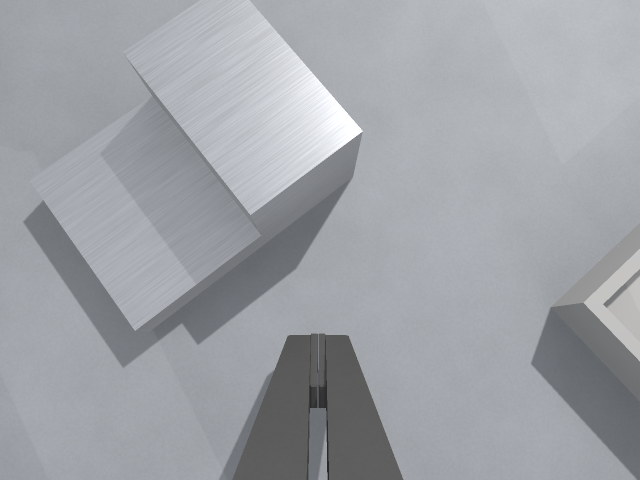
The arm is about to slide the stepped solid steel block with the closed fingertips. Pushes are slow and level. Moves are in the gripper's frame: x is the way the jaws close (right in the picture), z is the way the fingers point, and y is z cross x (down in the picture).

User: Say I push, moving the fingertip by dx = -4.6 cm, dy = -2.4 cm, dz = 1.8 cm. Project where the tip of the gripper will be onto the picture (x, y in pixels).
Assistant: [173, 245]

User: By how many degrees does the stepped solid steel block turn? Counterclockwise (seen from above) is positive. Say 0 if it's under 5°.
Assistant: -22
